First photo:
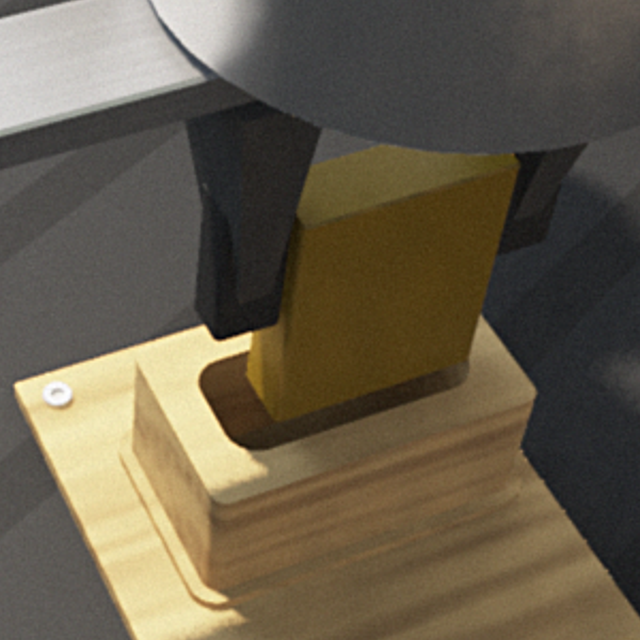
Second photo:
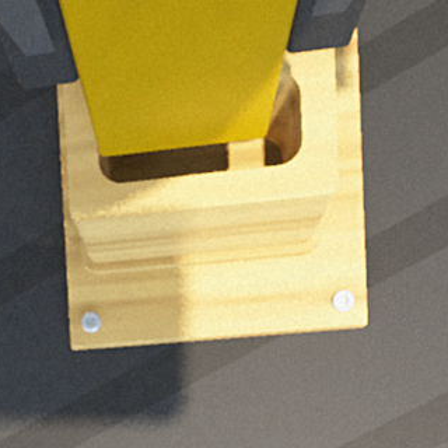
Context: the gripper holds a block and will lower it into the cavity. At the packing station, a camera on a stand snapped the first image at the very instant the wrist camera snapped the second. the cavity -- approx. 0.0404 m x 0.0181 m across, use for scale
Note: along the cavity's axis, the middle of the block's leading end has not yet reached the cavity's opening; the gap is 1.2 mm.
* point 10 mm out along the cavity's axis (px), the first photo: (342, 330)
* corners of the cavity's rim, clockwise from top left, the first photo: (186, 368), (422, 294), (482, 378), (238, 459)
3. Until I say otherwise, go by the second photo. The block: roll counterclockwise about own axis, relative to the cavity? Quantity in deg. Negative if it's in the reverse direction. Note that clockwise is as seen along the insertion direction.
0
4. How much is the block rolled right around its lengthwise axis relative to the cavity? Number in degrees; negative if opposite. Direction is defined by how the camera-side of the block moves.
0
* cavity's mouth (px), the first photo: (334, 373)
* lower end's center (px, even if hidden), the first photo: (358, 366)
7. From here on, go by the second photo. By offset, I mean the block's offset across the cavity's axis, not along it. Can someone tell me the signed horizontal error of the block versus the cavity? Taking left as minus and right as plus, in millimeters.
-3 mm
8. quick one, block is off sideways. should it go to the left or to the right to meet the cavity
to the right
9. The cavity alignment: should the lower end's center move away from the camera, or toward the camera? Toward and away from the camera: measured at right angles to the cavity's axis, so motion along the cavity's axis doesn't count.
toward
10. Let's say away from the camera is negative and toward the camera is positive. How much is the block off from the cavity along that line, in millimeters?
-1 mm
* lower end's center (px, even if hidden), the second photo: (180, 121)
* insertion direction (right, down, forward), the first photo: [-0.01, 0.69, 0.72]
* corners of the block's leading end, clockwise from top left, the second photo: (98, 106), (262, 85), (264, 136), (101, 155)
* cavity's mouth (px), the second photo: (197, 128)
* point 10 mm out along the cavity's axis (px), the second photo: (198, 93)
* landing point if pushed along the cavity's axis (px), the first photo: (357, 372)
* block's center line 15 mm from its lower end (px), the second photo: (179, 64)
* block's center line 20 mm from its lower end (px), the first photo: (375, 276)
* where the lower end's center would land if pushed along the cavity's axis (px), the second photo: (180, 125)
